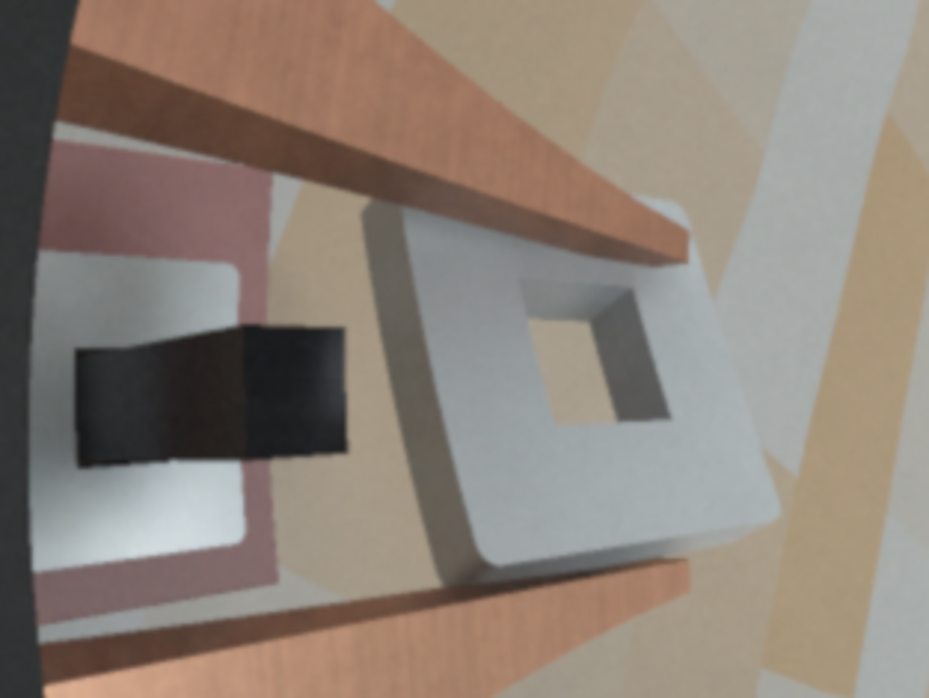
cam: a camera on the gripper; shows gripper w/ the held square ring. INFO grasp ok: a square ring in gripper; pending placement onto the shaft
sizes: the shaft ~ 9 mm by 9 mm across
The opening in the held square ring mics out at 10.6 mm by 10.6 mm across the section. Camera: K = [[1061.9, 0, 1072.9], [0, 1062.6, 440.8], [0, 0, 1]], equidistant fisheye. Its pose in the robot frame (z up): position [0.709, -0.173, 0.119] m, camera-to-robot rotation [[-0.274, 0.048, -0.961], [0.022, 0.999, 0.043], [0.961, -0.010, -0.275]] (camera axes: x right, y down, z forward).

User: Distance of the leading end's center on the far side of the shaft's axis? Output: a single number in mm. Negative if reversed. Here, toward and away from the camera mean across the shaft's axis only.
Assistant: 14
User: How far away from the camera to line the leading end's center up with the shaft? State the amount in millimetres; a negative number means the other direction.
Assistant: -14
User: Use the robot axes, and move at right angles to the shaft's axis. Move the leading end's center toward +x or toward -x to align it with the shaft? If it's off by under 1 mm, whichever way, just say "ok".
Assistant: +x
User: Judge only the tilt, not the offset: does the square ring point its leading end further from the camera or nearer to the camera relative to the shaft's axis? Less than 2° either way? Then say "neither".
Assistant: further
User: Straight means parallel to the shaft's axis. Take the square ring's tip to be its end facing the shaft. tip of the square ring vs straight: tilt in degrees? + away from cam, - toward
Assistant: +8°
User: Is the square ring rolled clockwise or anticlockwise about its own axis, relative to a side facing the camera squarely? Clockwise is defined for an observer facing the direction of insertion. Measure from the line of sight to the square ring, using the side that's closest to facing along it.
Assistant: clockwise
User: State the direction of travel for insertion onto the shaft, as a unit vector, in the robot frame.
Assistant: [0.00, 0.00, -1.00]
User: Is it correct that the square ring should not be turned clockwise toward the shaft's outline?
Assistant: Yes
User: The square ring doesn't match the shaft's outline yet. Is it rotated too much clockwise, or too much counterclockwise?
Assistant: It's rotated too much clockwise.
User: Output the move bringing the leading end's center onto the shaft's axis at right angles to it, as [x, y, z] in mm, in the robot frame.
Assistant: [14.1, -0.3, 0.0]
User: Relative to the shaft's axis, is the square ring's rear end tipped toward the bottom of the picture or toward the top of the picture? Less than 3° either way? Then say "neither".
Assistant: up
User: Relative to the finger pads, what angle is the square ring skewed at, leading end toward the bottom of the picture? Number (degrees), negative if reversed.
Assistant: 22
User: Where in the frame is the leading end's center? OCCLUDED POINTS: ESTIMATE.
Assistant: (551, 386)
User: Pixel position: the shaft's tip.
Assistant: (296, 391)
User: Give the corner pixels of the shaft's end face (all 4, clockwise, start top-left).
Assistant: (243, 323), (345, 327), (348, 453), (246, 461)
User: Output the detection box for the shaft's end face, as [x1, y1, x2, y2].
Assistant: [243, 323, 348, 461]
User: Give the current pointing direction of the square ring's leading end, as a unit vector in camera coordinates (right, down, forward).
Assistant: [-0.83, 0.39, 0.40]
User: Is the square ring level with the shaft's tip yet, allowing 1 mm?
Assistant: no
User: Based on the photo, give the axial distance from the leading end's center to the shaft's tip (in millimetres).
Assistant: 13
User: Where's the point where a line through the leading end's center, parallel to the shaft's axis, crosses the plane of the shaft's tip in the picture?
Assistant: (442, 392)
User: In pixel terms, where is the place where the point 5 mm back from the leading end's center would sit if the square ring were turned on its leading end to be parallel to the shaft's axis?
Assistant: (602, 383)
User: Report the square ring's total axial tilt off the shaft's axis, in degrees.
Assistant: 24
